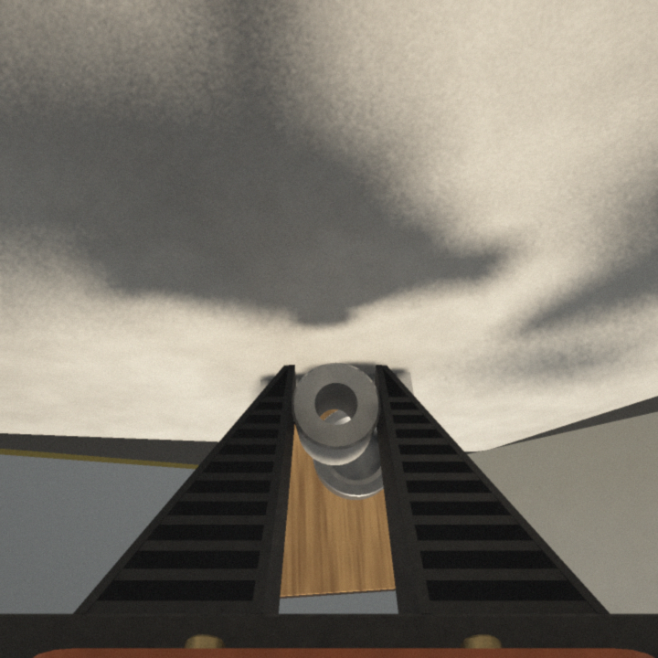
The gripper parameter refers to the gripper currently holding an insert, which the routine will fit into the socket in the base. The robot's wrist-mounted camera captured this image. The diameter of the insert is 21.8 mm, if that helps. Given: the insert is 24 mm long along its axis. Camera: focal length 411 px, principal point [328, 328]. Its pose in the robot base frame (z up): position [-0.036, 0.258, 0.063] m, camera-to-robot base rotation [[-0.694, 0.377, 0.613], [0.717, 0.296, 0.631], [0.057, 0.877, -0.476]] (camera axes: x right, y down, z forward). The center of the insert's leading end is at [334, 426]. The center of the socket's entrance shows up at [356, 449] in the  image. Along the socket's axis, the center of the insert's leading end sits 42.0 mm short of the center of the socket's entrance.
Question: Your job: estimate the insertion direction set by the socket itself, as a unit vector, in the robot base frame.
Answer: [0.72, 0.69, 0.00]
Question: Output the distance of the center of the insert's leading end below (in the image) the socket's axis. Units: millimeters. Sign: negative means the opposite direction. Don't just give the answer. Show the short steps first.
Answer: Leading end at [334, 426], socket at [356, 449]
Gap along the axis ≈ 42.0 mm
Pushed straight in, it lands at [333, 456]
Its miss has a component of 6.9 px down in the image
Scale that way ≈ 2.65 px/mm
Offset = 6.9 / 2.65 = 2.6 mm
Final answer: +2.6
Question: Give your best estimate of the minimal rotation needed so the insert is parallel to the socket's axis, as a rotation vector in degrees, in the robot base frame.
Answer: [1, -1, 0]
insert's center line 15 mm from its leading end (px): [335, 413]
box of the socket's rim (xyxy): [327, 421, 384, 479]
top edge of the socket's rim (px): [355, 420]
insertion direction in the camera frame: [0.00, 0.48, 0.88]
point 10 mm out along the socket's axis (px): [357, 443]
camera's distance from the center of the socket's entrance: 16.6 cm
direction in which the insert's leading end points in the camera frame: [0.00, 0.45, 0.89]
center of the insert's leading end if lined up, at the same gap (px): [364, 418]
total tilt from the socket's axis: 2 degrees
